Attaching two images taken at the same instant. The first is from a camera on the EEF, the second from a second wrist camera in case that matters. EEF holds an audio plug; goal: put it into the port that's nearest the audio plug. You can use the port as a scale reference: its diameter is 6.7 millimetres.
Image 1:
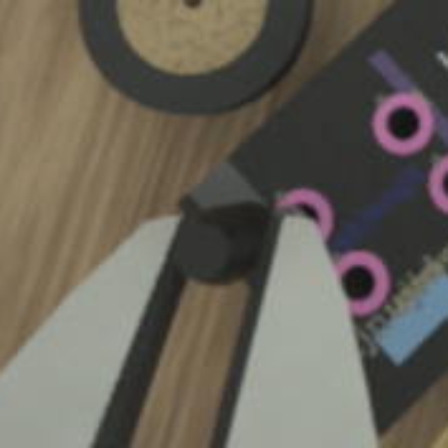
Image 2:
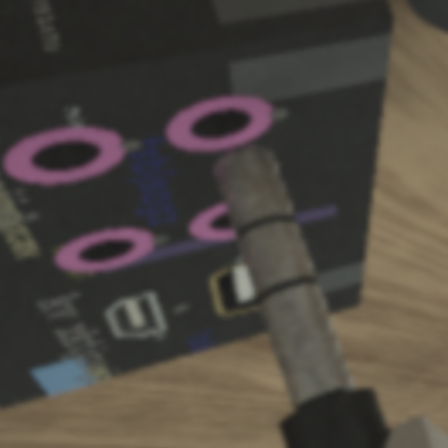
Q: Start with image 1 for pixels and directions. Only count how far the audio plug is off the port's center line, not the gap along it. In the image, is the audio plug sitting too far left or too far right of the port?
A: Left

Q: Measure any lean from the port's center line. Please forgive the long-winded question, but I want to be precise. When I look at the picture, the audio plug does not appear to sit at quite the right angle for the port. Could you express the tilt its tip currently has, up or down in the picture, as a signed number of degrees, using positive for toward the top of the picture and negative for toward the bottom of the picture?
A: -3°

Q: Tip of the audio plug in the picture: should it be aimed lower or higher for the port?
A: higher

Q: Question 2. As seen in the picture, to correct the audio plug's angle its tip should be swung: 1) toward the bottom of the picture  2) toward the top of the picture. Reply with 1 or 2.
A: 2
